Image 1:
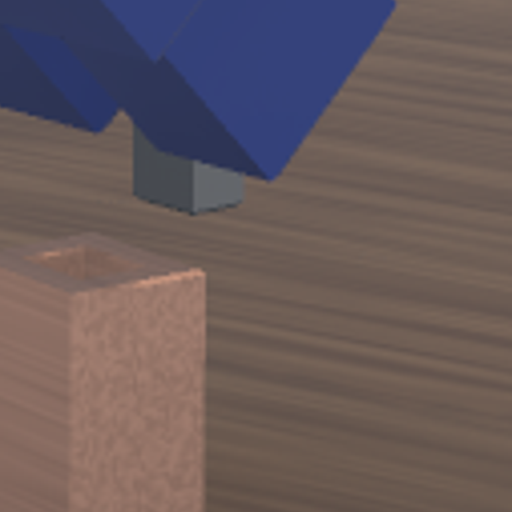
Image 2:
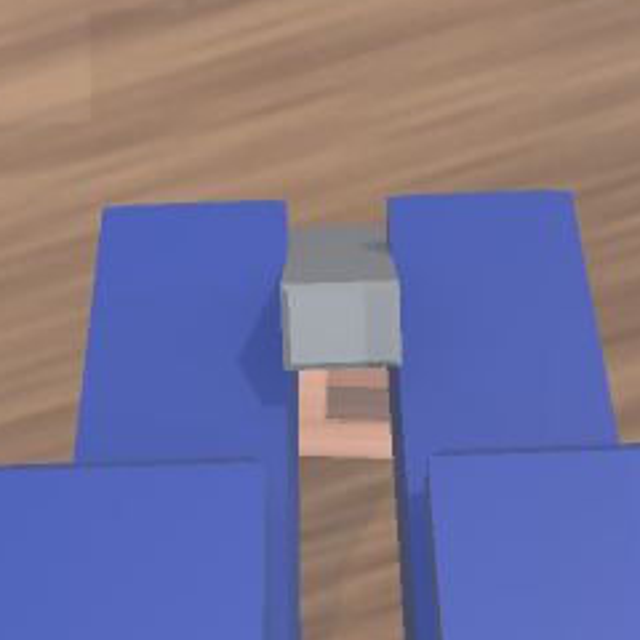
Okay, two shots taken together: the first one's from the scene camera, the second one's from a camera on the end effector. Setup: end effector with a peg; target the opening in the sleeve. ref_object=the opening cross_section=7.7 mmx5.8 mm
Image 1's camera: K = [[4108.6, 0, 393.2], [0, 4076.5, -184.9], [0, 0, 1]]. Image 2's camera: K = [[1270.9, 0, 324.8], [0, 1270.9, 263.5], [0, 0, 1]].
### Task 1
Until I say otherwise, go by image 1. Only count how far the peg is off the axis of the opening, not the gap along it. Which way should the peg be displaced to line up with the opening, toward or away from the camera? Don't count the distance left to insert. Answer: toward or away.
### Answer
toward
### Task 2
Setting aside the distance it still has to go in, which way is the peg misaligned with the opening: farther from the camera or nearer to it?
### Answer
Farther
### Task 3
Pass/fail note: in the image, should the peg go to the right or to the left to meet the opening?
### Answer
To the left
